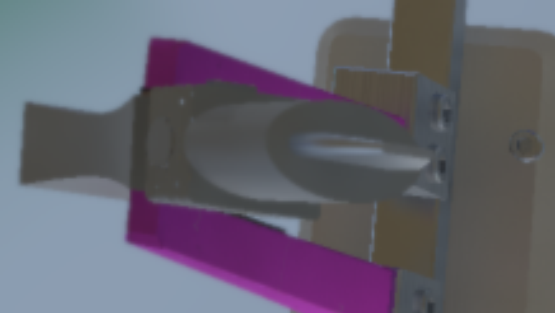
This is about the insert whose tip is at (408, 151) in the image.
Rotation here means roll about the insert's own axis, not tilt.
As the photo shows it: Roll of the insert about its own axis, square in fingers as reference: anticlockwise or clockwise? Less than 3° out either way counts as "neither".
anticlockwise
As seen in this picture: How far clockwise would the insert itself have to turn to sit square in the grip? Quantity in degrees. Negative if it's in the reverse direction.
+4.3
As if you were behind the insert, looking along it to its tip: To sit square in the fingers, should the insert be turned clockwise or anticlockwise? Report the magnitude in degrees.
4.3° anticlockwise
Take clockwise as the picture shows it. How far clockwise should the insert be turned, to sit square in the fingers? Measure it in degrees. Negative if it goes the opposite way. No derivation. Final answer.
+4.3
